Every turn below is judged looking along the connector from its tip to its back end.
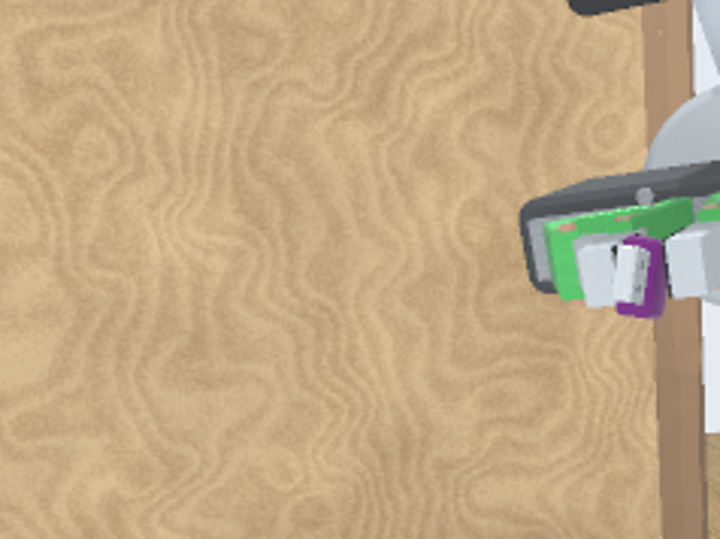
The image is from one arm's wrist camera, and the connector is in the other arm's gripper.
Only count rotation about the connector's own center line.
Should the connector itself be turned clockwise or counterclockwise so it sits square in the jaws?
Counterclockwise
